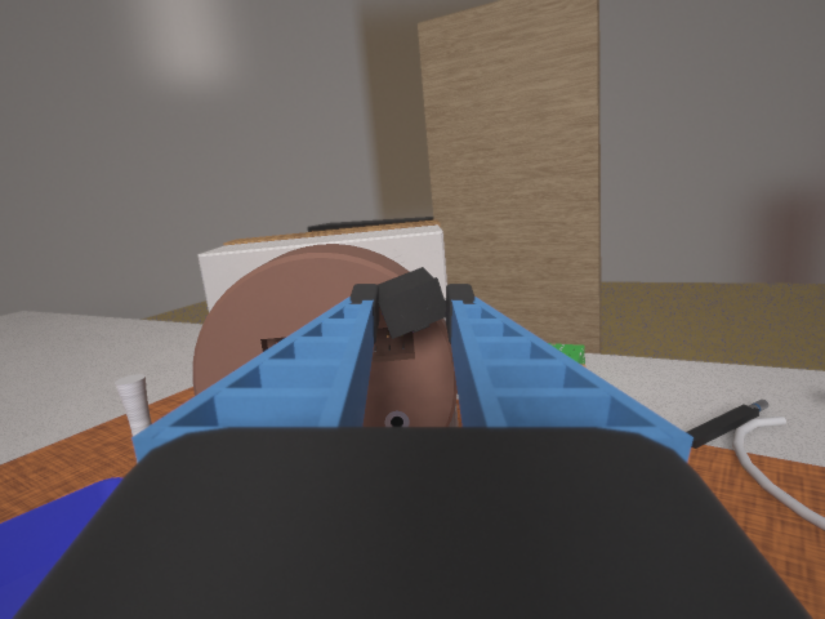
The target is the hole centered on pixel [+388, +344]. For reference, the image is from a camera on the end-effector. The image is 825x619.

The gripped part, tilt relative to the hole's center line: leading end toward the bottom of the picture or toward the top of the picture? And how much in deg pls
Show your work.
Leading end at (403, 293)
10 mm back along its center line: (408, 300)
If it were straight, that would be at (403, 298)
The difference has a component of 2.3 px toward the bottom of the picture
At about 2.63 px/mm, that's 2.3 / 2.63 = 0.9 mm
Its back end leans asin(0.9 / 10) = 5° that way, so its leading end points toward the top of the picture
Answer: up, 5°

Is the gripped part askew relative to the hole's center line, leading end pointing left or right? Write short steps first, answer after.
Leading end at (403, 293)
10 mm back along its center line: (408, 300)
If it were straight, that would be at (403, 298)
The difference has a component of 5.7 px right
At about 2.7 px/mm, that's 5.7 / 2.7 = 2.1 mm
Its back end leans asin(2.1 / 10) = 12° that way, so its leading end points left
Answer: left

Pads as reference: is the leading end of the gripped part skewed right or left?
left

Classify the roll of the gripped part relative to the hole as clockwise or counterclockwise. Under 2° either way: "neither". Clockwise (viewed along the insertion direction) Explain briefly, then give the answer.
Across its leading end, its midline runs from (378, 303) to (428, 283)
Matched to the hole, that would run from (376, 297) to (429, 289)
So it's rolled about 14° counterclockwise
Answer: counterclockwise

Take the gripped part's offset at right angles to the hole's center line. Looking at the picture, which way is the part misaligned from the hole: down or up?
Up

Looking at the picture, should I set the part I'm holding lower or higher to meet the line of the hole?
lower

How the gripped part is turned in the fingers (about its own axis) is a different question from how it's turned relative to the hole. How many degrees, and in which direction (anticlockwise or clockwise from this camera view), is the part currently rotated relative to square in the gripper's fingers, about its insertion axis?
18°, anticlockwise

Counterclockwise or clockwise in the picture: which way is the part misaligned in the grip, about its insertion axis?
counterclockwise

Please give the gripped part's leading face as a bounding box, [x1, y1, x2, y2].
[371, 266, 433, 319]

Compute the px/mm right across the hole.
2.4

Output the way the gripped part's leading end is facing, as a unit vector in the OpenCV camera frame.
[-0.23, -0.31, 0.92]

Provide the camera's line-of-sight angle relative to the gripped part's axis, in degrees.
21°

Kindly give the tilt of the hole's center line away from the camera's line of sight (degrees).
18°

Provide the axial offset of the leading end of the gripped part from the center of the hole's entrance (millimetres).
10.1 mm

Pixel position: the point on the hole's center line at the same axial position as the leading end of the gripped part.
(387, 352)

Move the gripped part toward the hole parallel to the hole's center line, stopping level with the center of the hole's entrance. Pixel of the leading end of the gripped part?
(403, 288)
